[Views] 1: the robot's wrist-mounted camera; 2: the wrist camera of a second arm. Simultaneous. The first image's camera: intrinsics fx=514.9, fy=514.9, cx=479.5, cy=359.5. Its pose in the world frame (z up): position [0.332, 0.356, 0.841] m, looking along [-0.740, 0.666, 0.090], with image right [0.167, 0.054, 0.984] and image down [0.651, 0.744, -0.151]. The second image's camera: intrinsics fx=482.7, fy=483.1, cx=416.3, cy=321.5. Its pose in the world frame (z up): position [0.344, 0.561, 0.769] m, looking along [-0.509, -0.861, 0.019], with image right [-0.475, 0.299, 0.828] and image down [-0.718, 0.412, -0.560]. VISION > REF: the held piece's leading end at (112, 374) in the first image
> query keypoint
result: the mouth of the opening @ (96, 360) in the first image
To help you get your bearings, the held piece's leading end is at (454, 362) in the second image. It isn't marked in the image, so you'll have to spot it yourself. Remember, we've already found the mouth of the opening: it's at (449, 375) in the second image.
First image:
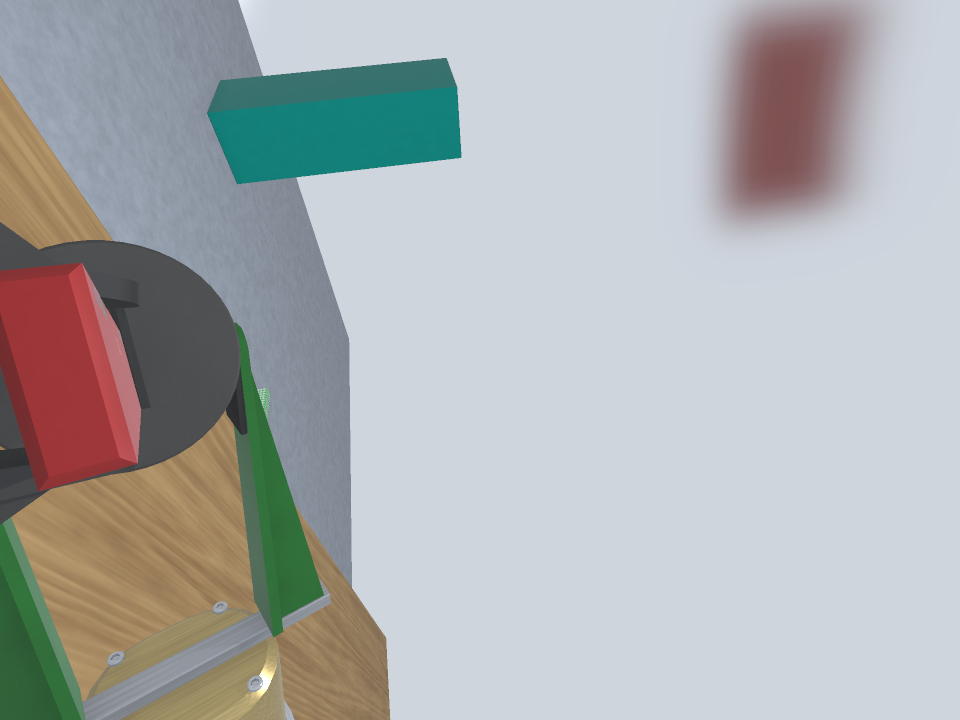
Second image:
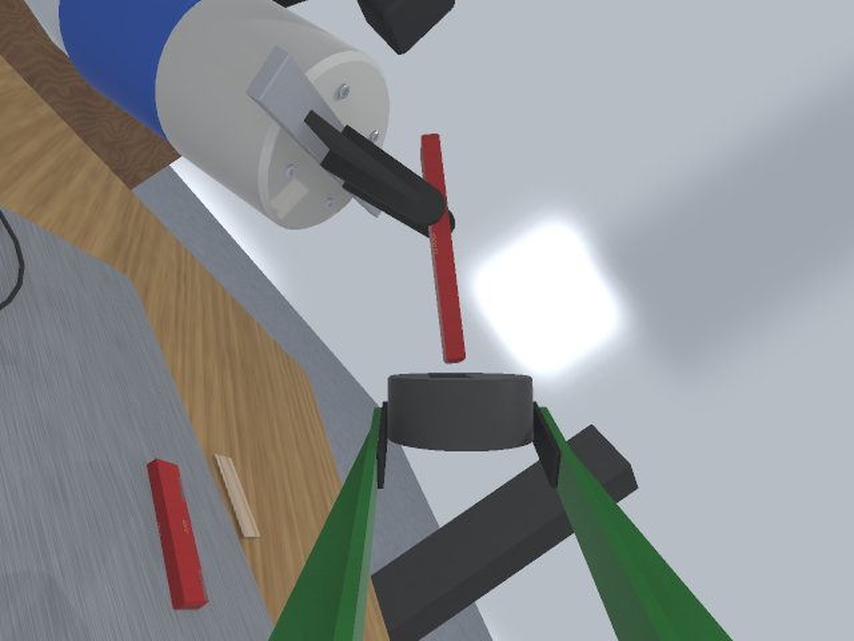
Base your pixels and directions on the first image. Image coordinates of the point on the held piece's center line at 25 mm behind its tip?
(104, 374)
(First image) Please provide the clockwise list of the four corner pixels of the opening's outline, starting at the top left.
(36, 308), (121, 298), (150, 407), (70, 426)
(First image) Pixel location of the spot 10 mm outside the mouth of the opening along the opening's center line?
(100, 361)
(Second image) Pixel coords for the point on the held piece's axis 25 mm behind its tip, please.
(446, 292)
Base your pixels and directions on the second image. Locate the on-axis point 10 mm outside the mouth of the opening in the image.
(449, 347)
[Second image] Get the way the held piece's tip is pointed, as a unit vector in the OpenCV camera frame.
[0.11, 0.99, -0.13]
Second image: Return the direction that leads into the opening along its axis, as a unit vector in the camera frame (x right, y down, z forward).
[0.00, 1.00, -0.06]
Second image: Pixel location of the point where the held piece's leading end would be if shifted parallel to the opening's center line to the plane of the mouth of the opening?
(454, 376)
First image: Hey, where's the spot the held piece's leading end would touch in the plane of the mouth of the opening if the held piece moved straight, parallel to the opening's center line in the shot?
(110, 373)
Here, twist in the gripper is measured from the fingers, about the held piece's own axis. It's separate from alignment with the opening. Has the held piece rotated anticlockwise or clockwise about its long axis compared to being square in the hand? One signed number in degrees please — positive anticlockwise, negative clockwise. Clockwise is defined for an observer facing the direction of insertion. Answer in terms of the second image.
14
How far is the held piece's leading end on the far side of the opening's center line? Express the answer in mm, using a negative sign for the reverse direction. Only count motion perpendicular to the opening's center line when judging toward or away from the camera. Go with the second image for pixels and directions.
-3.1
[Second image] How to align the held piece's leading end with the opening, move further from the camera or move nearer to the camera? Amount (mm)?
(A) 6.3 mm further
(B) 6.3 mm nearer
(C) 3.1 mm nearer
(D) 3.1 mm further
D
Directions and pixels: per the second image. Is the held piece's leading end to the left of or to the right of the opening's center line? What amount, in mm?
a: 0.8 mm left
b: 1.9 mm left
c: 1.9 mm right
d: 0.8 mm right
c
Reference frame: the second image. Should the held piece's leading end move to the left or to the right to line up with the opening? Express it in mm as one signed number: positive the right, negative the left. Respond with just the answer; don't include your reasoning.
-1.9
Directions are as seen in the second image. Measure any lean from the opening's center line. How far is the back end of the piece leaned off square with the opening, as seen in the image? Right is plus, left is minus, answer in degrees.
-6°
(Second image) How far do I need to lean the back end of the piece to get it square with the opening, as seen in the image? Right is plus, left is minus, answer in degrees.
6°
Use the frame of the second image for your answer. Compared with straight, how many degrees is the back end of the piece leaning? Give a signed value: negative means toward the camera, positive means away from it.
+3°
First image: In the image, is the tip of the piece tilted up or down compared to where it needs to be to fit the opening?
down
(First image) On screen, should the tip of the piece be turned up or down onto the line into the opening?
up
